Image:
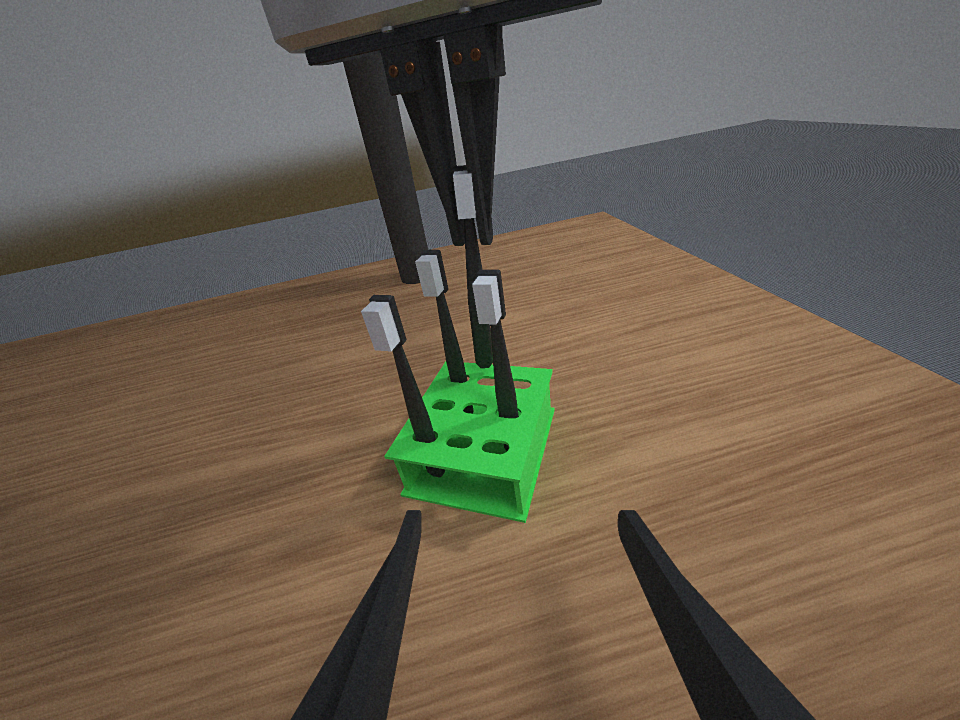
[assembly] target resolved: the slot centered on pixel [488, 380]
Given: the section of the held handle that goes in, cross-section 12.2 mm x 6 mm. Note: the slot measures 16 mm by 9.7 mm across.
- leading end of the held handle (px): (484,366)
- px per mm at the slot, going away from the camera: 0.9
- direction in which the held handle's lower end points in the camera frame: [0.09, 0.81, 0.58]
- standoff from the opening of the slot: 4.9 mm
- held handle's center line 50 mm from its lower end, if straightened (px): (473,301)
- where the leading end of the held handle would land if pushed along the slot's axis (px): (485,372)

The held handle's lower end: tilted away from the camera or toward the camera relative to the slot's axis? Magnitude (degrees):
away, 1°

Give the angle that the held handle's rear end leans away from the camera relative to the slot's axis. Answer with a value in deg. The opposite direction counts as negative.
-1

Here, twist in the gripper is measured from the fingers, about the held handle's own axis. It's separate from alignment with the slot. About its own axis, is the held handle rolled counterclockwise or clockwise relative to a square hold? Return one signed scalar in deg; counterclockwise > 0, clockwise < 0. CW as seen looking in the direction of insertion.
17

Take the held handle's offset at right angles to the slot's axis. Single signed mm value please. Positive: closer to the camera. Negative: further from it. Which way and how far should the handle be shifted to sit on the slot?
9.8

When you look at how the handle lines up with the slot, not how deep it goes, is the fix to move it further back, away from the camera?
No

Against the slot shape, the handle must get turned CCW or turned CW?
CW

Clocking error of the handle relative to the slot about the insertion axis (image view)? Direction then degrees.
CCW 17 deg

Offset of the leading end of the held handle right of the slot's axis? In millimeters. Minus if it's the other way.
-0.5

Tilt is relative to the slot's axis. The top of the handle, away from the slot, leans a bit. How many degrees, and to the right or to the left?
3° to the right

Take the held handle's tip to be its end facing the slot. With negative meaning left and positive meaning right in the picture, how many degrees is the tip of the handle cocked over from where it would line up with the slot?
-3°
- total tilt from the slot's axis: 3°
